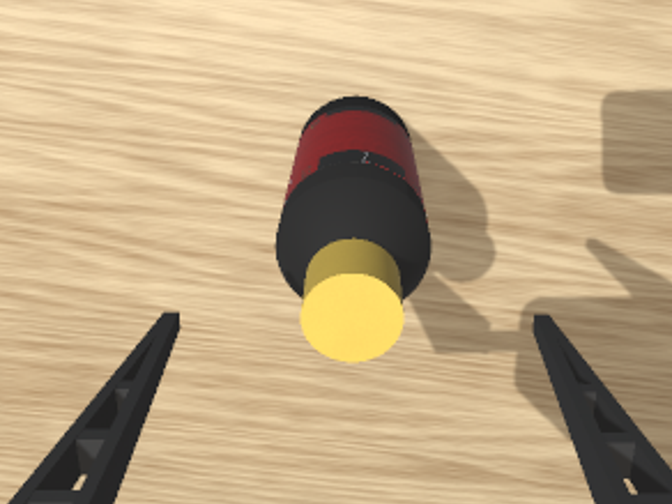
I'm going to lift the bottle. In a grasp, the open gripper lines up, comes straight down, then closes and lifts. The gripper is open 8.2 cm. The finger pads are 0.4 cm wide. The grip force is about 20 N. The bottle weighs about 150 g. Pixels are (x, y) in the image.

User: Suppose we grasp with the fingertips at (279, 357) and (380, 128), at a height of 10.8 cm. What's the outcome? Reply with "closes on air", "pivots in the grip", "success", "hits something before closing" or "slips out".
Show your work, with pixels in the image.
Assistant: Way in: clear.
The fingers overlap it by 2.3 cm from their tips.
They meet a corner or a slope.
That's too steep for friction to hold.
Answer: slips out
